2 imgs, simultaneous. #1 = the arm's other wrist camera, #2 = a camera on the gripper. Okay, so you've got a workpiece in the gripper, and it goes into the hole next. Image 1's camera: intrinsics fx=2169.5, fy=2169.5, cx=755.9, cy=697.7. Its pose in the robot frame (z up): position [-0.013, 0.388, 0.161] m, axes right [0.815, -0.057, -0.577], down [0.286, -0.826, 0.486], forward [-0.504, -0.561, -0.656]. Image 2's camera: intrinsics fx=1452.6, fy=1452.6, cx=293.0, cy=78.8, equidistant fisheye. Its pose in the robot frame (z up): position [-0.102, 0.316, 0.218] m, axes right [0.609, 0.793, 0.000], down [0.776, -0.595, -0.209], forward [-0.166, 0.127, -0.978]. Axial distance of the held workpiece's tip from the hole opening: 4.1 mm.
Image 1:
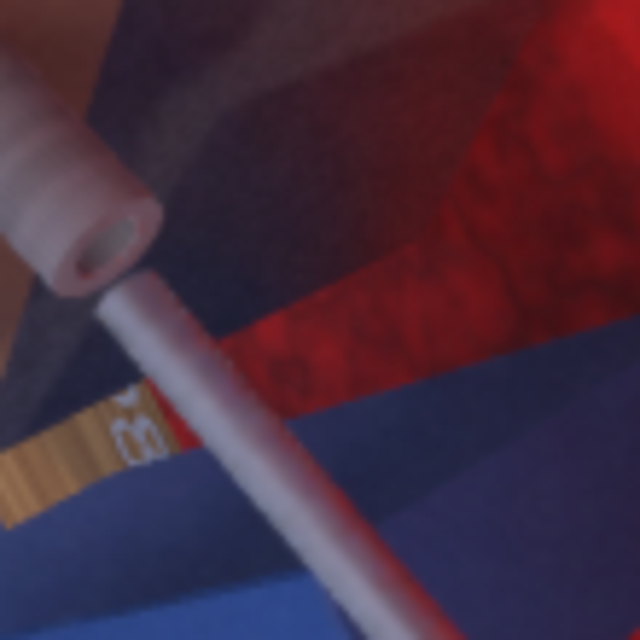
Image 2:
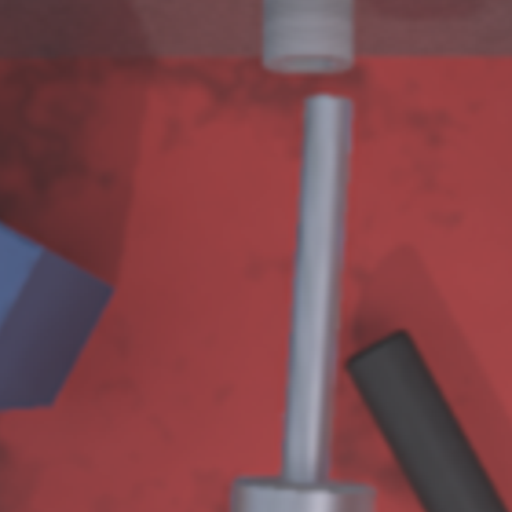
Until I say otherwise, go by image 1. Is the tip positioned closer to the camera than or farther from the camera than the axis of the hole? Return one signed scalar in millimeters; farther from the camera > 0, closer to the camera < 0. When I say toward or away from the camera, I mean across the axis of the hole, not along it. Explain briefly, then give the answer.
Image 1: tip at (124, 292), hole at (108, 248)
Image 2: tip at (329, 100), hole at (308, 64)
Let g be the gap along the axis, d the offset away from image 1's camera, and s the offset to the right in image 1
s ≈ -1.1 mm
In image 1 it looks 2.5 mm out along the axis: 0.92 g + 0.39 d = 2.5
In image 2 it looks 2.0 mm across the axis (right is positive): -0.81 d + 0.58 s = 2.0
Solving: g = 4.1 mm, d = -3.3 mm
=> -3.3
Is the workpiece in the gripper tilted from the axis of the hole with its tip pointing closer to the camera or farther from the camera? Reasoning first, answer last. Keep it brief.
Tip at (124, 292)
20 mm back along its center line: (330, 535)
If it were straight, that would be at (338, 524)
The difference has a component of 4.0 px farther from the camera
At about 3.97 px/mm, that's 4.0 / 3.97 = 1.0 mm
Its tail end leans asin(1.0 / 20) = 3° that way, so its tip points closer to the camera
=> Closer
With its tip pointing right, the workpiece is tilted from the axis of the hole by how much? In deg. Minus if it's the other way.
2
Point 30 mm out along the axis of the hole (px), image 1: (422, 588)
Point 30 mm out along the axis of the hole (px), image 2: (308, 375)
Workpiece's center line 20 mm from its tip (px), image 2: (315, 311)
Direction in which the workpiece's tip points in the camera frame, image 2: [0.07, -0.97, 0.21]
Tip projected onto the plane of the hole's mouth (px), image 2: (329, 58)
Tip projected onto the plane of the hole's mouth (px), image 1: (80, 245)
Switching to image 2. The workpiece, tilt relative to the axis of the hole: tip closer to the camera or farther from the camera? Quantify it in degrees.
0°
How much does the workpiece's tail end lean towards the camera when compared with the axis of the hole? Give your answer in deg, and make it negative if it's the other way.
0
